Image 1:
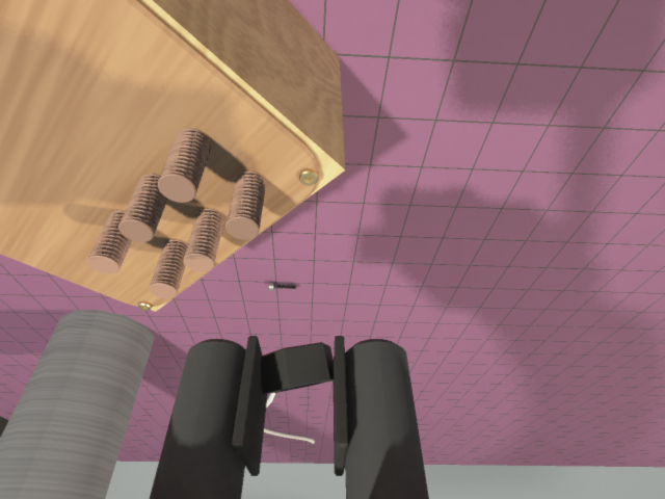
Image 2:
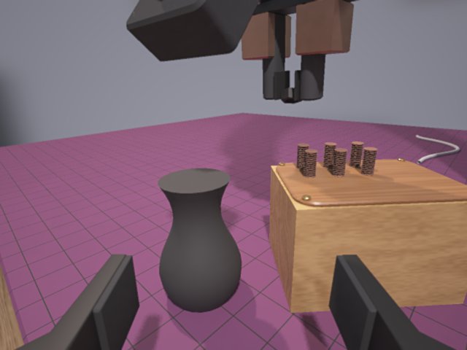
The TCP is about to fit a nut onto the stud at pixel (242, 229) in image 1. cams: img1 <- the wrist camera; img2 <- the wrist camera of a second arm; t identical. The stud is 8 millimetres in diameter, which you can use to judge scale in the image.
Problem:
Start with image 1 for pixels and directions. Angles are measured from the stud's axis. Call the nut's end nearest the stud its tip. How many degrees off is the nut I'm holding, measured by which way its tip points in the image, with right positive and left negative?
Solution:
-14°

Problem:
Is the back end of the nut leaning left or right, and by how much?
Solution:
Right, 14°

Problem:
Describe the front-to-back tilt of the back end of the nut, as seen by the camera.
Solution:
Leaning away from the camera

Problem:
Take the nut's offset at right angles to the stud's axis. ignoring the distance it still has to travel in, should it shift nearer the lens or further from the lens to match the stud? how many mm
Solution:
nearer the lens, 2.3 mm

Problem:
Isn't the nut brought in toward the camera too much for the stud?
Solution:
No

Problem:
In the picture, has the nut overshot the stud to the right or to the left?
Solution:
It has overshot to the right.

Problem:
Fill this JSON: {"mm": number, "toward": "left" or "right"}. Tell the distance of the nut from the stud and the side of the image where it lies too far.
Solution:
{"mm": 14.1, "toward": "right"}
